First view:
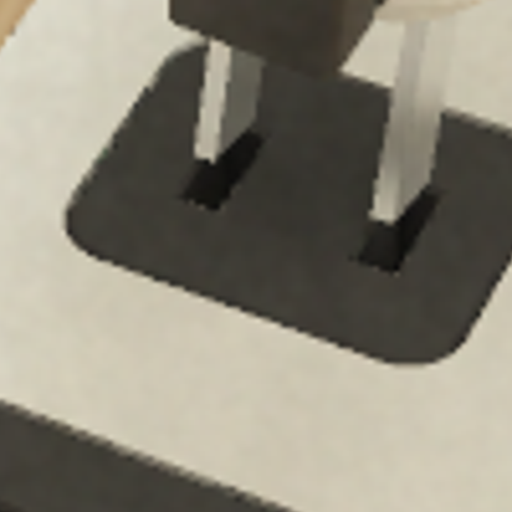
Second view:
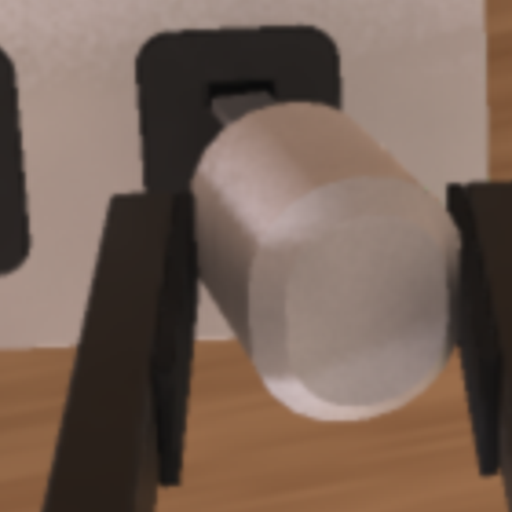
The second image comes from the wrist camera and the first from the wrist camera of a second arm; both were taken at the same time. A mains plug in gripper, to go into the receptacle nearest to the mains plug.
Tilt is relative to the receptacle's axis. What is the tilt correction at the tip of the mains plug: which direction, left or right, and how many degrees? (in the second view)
Right, 16°
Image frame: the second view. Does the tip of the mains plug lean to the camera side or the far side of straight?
It leans to the far side, by 3°.
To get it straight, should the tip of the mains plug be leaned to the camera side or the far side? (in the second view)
Lean it 3° to the camera side.
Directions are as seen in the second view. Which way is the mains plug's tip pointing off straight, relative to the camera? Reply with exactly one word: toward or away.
away
